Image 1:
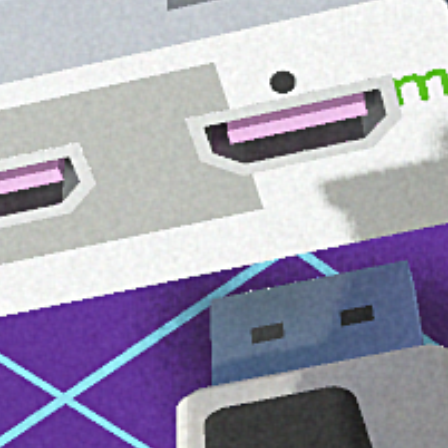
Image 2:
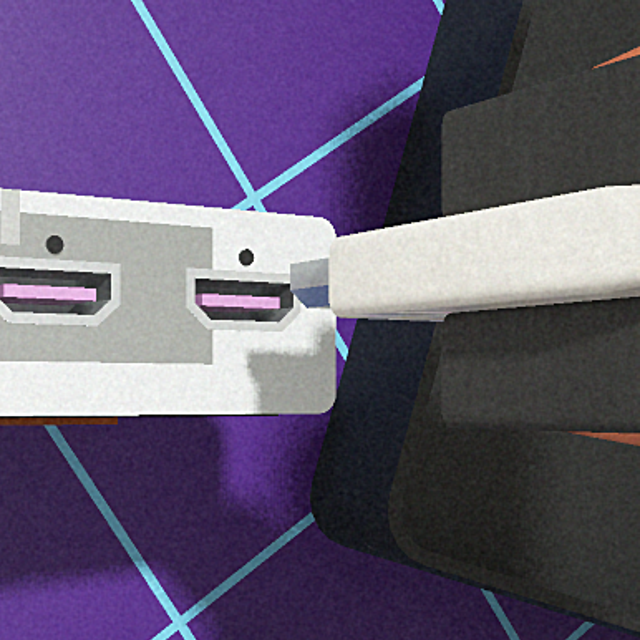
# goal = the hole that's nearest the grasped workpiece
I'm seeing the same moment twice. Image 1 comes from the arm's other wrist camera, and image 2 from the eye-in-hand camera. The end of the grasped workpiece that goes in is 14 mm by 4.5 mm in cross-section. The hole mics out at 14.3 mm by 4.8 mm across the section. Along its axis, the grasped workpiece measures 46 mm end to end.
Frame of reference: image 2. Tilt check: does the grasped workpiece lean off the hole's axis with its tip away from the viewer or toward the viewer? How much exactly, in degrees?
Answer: 0 degrees
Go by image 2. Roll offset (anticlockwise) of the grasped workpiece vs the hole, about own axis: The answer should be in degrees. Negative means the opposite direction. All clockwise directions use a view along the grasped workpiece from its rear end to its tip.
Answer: 0
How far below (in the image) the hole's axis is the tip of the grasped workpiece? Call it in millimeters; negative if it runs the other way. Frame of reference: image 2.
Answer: 0
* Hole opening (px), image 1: [297, 129]
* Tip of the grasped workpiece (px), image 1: [315, 299]
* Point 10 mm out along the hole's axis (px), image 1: [306, 218]
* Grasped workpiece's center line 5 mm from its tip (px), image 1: [320, 354]
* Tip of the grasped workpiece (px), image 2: [342, 288]
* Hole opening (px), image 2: [245, 300]
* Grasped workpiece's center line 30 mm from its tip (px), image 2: [571, 259]
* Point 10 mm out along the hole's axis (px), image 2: [296, 294]
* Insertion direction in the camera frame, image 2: [-0.47, 0.00, 0.88]
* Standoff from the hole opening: 18 mm
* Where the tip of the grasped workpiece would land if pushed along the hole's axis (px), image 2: [245, 301]
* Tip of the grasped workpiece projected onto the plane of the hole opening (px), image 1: [297, 129]
